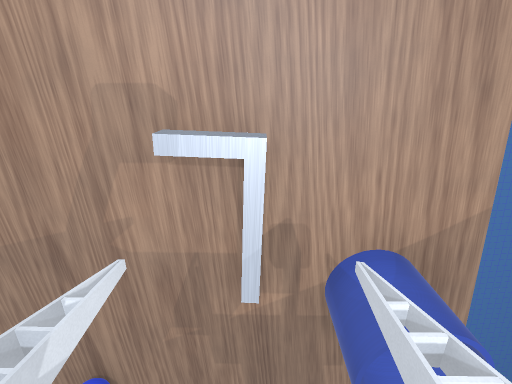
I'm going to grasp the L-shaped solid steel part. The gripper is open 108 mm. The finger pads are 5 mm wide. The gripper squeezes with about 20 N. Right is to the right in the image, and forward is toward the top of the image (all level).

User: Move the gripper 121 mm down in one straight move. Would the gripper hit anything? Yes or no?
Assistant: Yes

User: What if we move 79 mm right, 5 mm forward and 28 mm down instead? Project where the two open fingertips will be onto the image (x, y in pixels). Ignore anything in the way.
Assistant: (288, 229) and (486, 230)

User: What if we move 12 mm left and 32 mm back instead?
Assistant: (112, 316) and (323, 319)
